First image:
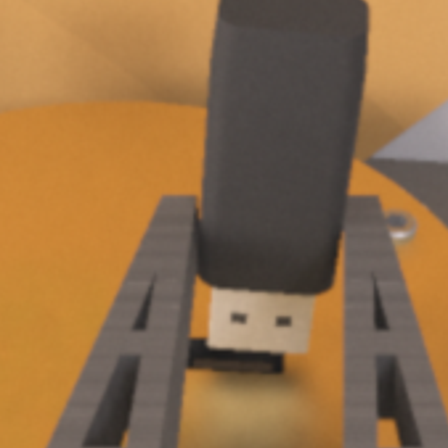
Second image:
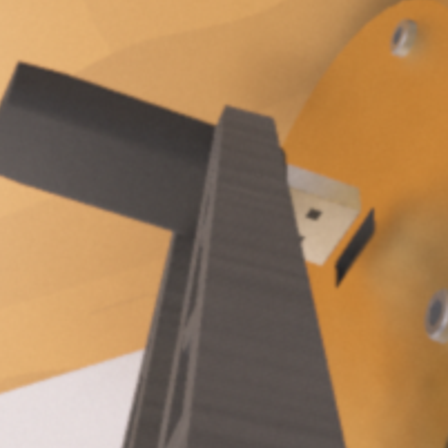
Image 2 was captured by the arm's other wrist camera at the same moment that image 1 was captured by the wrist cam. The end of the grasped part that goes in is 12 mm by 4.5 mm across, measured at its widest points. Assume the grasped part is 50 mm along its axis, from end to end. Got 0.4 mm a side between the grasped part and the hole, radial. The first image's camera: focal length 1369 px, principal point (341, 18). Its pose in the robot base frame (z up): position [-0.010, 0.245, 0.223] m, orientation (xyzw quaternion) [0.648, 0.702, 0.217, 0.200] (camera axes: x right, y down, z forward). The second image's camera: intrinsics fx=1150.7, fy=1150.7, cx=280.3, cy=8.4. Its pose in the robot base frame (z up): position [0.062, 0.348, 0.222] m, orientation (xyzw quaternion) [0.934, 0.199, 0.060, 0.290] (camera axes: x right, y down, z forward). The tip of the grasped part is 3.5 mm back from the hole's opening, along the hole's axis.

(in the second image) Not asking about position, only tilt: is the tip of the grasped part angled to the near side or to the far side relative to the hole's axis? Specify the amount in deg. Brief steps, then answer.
If it were straight, the grasped part would be seen about 71° from end-on
It's seen about 68° from end-on
Its back end leans 71 - 68 = 3° to the near side, so its tip points to the far side
=> Far side, 3 deg

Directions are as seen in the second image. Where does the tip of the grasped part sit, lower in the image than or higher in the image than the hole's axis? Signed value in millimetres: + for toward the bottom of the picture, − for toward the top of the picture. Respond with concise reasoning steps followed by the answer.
Tip at (341, 227), hole at (354, 248)
Gap along the axis ≈ 3.5 mm
Pushed straight in, it lands at (363, 234)
Its miss has a component of 15.5 px toward the top of the picture
Scale that way ≈ 7.2 px/mm
Offset = 15.5 / 7.2 = 2.2 mm
=> -2.2

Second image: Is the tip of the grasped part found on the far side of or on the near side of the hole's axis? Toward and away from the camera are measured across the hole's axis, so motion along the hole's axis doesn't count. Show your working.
The second image: tip at (341, 227), hole at (354, 248)
The first image: tip at (258, 337), hole at (233, 355)
Let g be the gap along the axis, d the offset away from the second image's camera, and s the offset downward in the second image
s ≈ -2.2 mm
In the second image it looks 2.6 mm out along the axis: 0.94 g + 0.35 d = 2.6
In the first image it looks 2.9 mm across the axis (right is positive): -0.65 d - 0.76 s = 2.9
Solving: g = 3.5 mm, d = -1.9 mm
=> Near side
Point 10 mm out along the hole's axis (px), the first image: (236, 298)
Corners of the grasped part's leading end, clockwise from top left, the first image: (210, 319), (308, 326), (307, 355), (207, 347)
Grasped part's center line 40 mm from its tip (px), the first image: (286, 82)
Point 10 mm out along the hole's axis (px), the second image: (290, 227)
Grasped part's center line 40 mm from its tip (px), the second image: (68, 137)
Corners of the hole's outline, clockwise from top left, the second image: (373, 205), (376, 232), (335, 290), (334, 262)
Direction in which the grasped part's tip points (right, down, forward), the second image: [0.90, 0.34, 0.26]
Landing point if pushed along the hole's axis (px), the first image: (257, 356)
